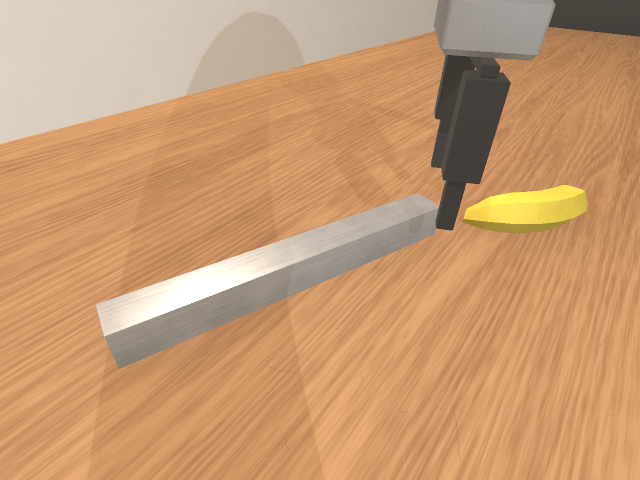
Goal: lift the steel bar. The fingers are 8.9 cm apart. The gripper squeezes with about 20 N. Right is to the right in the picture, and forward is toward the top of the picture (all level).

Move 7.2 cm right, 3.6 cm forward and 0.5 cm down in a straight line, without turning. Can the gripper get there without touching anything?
Yes
